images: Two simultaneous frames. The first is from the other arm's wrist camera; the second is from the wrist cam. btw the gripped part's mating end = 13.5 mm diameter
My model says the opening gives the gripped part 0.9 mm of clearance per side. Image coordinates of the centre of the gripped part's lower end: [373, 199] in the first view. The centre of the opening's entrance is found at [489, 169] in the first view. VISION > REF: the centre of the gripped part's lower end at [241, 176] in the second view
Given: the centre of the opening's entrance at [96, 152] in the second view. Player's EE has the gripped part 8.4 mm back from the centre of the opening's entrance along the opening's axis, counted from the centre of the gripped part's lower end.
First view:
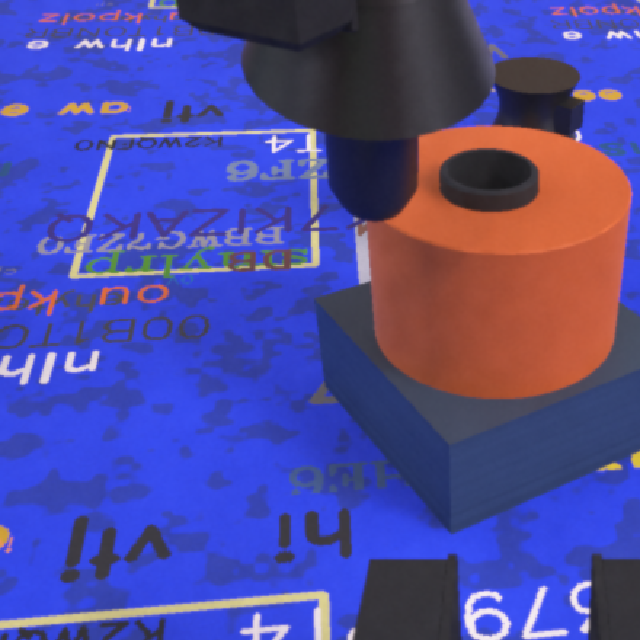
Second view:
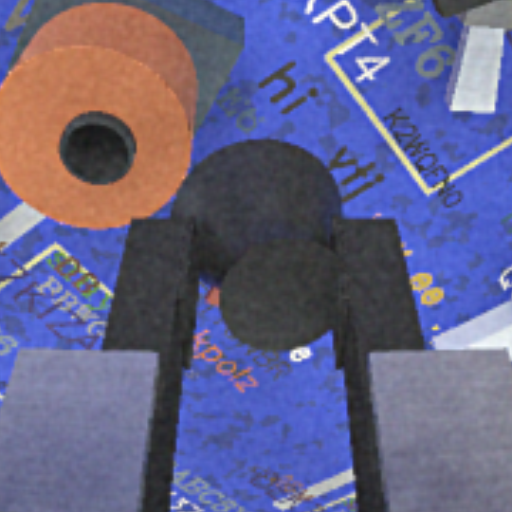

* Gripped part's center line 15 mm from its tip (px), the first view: [371, 112]
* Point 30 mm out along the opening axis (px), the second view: [72, 228]
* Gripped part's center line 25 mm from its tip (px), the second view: [259, 226]
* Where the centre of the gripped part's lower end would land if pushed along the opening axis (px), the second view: [241, 156]
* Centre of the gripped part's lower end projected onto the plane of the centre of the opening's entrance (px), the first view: [377, 249]

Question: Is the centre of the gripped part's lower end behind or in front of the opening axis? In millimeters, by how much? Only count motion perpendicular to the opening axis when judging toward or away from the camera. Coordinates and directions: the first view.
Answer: In front, 27.6 mm

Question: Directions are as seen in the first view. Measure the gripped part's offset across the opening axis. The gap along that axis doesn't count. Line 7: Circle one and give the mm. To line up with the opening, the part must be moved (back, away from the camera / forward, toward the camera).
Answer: Back, away from the camera, 27.6 mm

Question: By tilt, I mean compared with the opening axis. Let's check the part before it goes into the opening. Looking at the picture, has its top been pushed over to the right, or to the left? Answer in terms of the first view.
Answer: Right

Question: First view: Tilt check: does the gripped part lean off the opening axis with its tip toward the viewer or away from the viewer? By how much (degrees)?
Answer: Away, 11°

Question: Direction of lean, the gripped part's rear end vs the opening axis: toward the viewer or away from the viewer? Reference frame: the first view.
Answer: Toward

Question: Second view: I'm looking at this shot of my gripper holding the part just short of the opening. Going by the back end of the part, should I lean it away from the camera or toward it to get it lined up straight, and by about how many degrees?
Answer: Away from the camera, 10°
